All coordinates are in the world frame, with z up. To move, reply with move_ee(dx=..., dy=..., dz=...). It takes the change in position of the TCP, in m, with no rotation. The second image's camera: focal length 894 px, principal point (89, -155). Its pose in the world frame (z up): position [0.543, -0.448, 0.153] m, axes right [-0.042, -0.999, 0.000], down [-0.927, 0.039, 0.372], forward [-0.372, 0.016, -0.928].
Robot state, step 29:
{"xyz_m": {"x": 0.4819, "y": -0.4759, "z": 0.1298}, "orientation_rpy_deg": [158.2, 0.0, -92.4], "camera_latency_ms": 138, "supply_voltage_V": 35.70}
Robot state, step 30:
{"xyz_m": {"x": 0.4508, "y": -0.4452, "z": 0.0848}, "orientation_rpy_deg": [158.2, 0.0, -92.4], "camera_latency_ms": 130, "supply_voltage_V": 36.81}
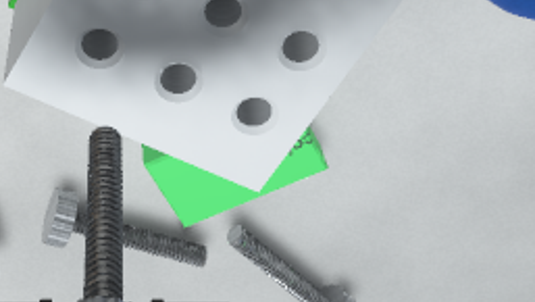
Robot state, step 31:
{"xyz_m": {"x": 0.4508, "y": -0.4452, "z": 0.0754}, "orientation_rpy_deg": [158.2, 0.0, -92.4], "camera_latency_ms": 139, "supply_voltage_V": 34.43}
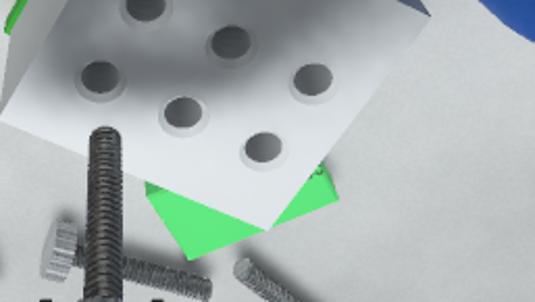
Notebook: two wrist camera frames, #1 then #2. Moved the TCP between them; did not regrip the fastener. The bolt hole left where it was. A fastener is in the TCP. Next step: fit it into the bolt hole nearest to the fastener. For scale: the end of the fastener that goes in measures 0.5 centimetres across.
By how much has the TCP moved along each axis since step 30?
{"x": 0.0000, "y": 0.0000, "z": -0.0094}

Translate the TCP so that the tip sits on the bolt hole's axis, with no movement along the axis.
move_ee(dx=-0.0002, dy=0.0006, dz=0.0000)
